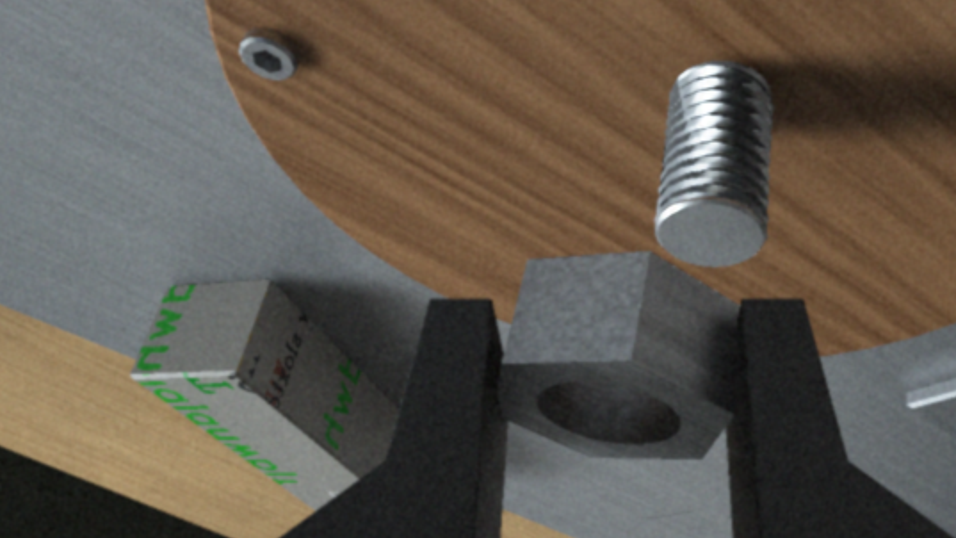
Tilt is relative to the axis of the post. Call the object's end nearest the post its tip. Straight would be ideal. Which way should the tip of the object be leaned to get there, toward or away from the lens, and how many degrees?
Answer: Away from the lens, 2.6°
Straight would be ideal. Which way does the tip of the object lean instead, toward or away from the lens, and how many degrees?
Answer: Toward the lens, 2.6°
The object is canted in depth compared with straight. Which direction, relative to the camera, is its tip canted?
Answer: Toward the camera
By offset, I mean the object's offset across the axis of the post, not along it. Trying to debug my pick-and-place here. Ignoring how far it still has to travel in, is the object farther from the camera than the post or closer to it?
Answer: Closer
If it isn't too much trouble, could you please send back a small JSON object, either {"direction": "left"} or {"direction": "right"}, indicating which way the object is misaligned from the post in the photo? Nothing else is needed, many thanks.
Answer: {"direction": "left"}
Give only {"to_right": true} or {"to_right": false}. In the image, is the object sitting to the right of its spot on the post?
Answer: {"to_right": false}
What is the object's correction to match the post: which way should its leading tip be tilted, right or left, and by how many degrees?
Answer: Left, 2.6 degrees
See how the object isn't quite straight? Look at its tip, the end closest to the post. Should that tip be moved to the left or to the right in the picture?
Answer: Left
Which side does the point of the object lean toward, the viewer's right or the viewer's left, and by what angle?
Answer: The viewer's right, 2.6°
